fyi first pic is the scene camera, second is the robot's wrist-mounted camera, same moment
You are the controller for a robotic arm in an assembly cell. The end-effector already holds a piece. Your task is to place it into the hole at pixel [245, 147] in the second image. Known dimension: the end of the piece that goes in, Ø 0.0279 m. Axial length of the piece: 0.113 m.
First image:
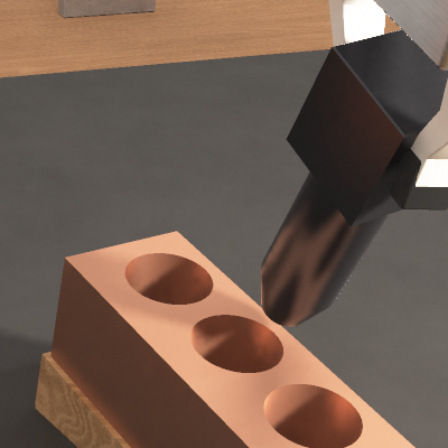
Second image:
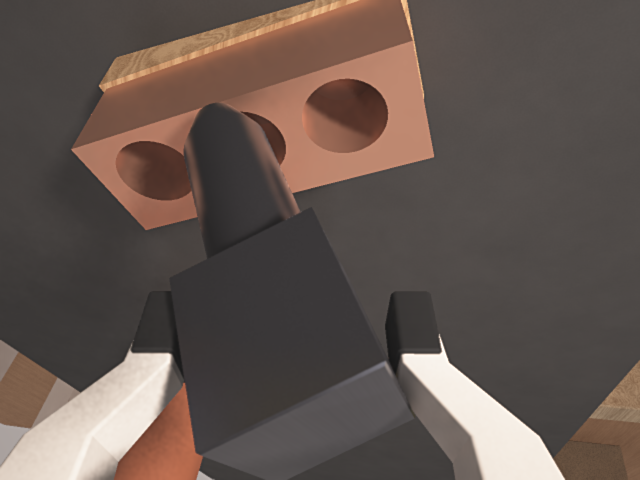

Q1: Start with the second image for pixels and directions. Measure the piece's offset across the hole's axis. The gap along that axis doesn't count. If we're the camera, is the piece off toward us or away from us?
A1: toward us
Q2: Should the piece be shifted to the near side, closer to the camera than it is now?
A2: No
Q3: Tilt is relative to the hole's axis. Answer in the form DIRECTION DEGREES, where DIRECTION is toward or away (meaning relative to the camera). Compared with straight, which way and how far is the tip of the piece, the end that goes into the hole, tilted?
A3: away 7
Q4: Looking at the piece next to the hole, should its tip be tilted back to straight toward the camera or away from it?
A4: Its tip should be tilted back toward the camera.
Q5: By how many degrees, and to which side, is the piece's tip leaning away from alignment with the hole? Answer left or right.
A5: 18 degrees, left
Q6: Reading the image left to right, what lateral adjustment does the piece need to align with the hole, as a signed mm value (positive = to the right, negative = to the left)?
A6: +11.6 mm
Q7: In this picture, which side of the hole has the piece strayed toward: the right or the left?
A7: It has strayed toward the left.
